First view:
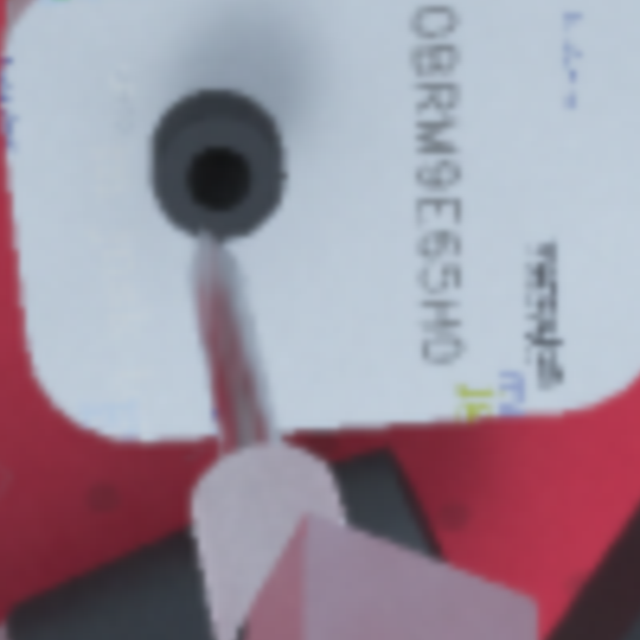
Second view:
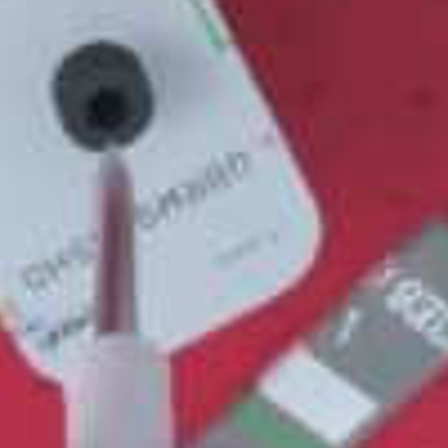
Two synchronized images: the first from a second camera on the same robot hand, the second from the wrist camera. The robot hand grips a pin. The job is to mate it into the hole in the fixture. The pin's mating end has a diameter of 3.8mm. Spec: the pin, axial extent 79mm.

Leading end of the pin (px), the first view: [204, 227]
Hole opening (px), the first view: [218, 179]
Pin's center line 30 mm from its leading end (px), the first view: [266, 511]
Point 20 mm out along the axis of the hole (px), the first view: [230, 289]
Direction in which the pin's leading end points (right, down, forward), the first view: [-0.15, -0.72, 0.67]
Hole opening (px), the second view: [107, 110]
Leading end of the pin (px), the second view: [112, 143]
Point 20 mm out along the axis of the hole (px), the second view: [149, 220]
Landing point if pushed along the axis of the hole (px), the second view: [97, 103]
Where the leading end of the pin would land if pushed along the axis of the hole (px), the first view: [200, 187]

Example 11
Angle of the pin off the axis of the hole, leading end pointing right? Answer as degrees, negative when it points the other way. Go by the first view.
-4.2

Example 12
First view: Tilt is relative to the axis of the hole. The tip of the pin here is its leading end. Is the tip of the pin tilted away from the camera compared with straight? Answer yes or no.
no

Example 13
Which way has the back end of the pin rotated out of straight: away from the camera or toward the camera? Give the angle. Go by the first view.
Away from the camera, 13.3°

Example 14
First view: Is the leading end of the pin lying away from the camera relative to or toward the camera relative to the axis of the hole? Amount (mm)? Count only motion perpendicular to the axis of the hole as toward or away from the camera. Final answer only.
Away, 0.5 mm

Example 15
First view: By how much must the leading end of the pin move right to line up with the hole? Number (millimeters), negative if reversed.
1.3

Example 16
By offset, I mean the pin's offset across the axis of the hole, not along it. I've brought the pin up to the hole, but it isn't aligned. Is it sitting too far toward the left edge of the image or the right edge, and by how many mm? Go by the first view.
The left edge, 1.3 mm

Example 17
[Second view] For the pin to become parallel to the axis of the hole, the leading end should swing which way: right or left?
Left
